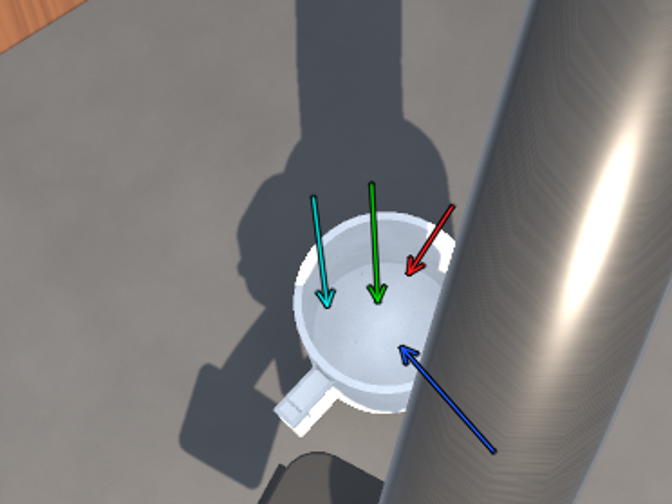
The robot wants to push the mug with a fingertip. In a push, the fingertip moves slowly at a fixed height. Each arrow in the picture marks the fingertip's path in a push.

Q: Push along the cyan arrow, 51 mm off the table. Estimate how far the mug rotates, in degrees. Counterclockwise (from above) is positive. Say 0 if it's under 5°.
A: 31

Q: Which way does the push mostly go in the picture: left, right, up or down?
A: down

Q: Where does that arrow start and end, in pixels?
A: From [313, 197] to [327, 306]
